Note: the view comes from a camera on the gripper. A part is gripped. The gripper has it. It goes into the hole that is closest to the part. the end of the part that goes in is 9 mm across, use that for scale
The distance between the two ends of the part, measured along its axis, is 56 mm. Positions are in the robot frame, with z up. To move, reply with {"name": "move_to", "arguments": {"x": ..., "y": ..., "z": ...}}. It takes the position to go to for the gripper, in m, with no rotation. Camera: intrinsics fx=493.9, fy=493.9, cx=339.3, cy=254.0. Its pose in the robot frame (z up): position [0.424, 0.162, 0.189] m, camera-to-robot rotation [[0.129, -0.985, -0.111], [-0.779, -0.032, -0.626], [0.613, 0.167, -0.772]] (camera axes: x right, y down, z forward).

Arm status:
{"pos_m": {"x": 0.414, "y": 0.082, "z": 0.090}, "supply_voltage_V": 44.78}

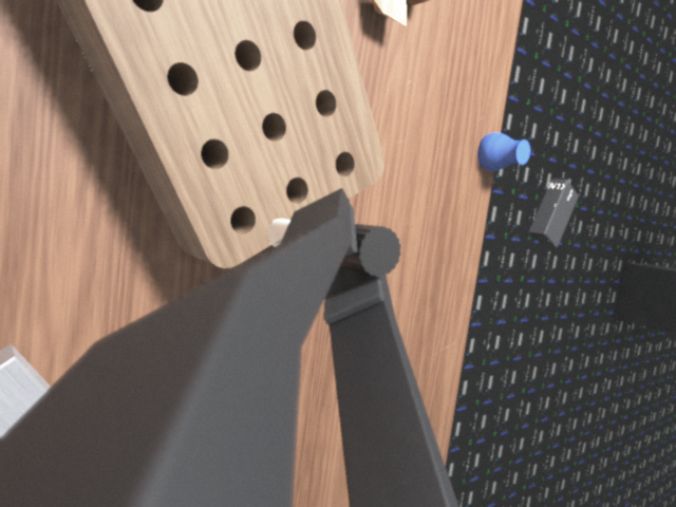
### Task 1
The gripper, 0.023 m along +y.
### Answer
{"name": "move_to", "arguments": {"x": 0.414, "y": 0.105, "z": 0.090}}
